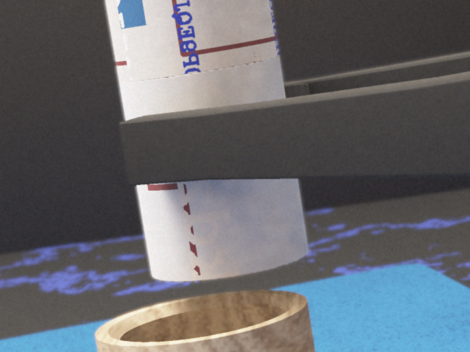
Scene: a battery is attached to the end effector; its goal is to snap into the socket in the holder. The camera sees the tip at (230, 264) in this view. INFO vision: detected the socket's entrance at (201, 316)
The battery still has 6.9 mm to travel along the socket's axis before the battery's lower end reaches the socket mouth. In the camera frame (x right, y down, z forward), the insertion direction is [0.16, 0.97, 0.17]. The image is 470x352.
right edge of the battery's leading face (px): (308, 251)
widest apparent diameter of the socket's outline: 168 px
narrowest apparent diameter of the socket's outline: 35 px
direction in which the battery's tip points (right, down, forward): [0.16, 0.97, 0.17]
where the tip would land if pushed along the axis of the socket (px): (235, 296)
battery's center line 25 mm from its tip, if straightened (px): (211, 145)
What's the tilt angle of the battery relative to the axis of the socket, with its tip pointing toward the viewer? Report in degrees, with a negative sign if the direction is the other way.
0.1
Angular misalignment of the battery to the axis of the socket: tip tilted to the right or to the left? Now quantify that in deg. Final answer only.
0.2 degrees left
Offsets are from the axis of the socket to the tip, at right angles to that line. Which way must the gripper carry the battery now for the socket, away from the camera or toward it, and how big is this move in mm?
Toward the camera, 14.5 mm.
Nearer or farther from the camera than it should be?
farther
